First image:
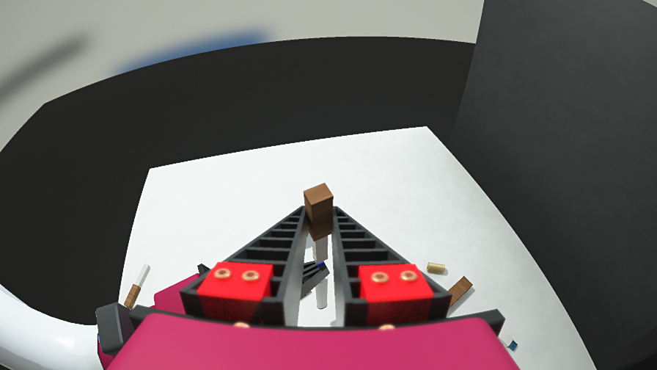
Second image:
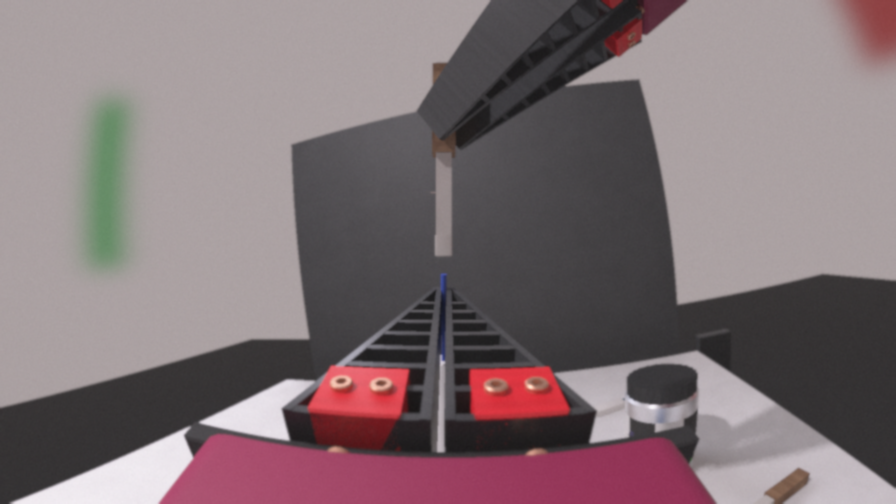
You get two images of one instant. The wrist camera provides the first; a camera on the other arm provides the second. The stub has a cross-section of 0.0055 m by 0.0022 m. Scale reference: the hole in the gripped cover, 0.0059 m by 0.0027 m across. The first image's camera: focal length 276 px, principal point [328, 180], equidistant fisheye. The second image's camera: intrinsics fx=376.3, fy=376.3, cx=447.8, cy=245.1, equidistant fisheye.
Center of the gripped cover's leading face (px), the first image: [320, 258]
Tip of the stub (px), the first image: [320, 262]
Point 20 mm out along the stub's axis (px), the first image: [320, 251]
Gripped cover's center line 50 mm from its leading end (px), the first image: [319, 225]
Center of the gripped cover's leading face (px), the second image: [443, 255]
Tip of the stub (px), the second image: [443, 274]
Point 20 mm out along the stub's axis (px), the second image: [443, 226]
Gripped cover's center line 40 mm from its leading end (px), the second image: [443, 160]
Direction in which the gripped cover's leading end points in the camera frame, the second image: [0.00, 1.00, 0.03]
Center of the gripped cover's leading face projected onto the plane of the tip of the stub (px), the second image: [443, 274]
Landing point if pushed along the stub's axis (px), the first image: [320, 262]
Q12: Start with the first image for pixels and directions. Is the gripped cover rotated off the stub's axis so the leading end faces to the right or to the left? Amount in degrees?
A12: 0°
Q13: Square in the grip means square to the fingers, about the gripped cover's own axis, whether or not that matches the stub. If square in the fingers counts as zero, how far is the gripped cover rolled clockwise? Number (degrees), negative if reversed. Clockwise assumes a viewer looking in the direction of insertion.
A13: -27
